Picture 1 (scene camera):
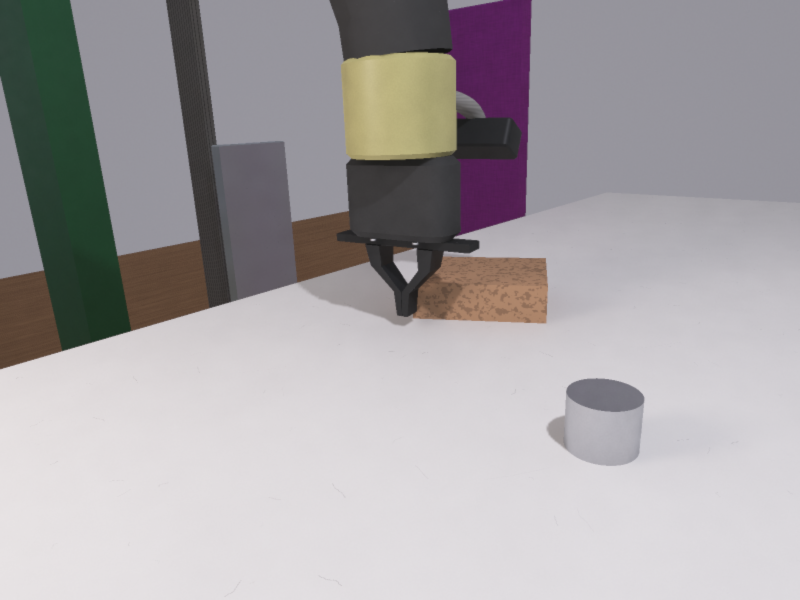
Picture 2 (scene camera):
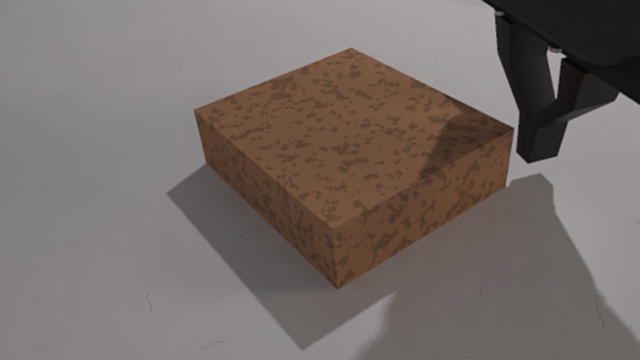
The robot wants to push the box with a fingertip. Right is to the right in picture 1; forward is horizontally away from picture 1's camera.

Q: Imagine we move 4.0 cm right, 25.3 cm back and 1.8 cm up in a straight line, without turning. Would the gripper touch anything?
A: No
